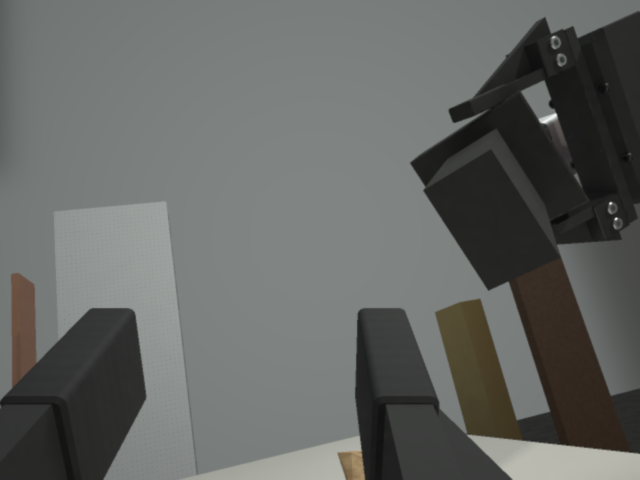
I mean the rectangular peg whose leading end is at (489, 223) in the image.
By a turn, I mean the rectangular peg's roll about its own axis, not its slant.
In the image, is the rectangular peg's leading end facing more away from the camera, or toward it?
toward

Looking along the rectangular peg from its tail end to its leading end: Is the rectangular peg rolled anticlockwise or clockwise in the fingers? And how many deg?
clockwise, 11 degrees
